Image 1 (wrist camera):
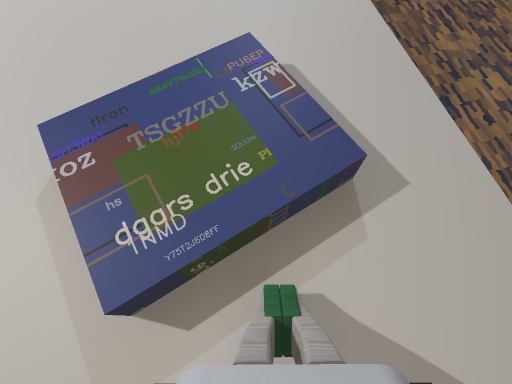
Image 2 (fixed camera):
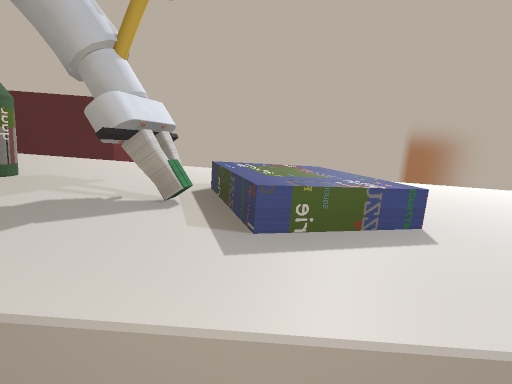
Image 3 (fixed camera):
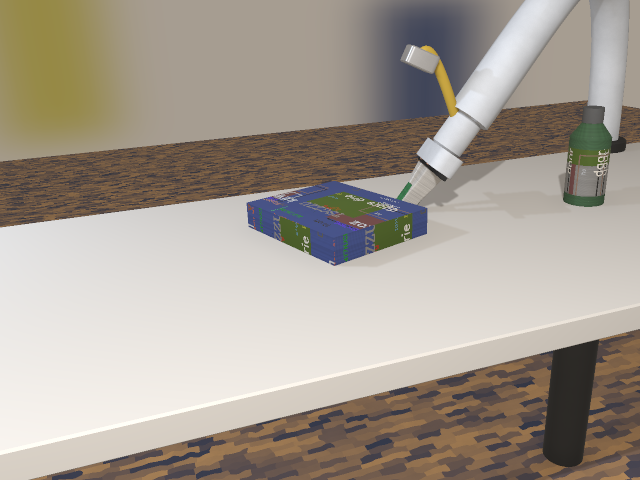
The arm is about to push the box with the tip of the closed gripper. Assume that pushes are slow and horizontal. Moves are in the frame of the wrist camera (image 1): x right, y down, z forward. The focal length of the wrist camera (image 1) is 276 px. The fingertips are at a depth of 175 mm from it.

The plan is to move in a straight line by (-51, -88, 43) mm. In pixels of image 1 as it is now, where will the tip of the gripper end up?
(209, 169)

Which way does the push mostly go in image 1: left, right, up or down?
up

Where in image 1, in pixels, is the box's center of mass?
(199, 152)

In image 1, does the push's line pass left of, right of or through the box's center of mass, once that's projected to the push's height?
Through it

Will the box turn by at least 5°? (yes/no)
no
